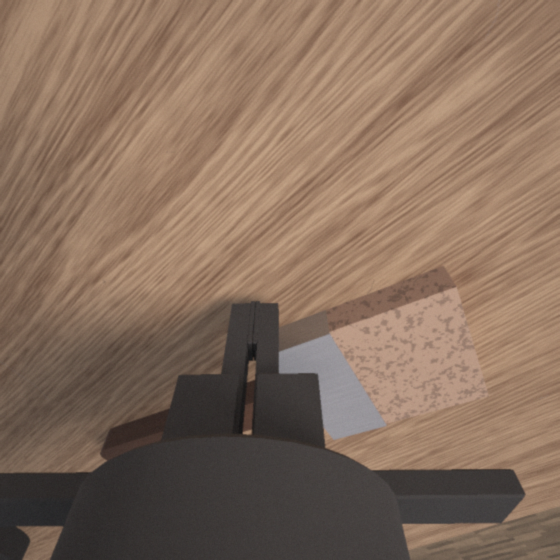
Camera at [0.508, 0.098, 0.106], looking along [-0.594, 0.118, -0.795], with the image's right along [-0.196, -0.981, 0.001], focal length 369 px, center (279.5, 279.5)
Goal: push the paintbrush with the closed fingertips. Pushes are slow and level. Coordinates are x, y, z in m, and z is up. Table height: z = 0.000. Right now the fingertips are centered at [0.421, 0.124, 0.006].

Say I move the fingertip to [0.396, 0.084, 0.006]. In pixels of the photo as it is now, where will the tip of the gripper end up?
[369, 340]

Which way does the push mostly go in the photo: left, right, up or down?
right

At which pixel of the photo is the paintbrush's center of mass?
[312, 386]

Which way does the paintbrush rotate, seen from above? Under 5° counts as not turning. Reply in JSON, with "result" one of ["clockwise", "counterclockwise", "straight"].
{"result": "clockwise"}

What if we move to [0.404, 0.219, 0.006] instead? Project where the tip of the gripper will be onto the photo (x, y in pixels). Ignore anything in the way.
[45, 372]

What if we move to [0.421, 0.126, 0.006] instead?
[251, 310]

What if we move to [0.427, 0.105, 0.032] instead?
[309, 344]

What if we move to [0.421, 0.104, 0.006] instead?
[310, 301]

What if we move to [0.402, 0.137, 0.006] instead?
[235, 349]

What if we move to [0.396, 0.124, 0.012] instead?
[270, 365]

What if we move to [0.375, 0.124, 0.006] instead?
[280, 385]
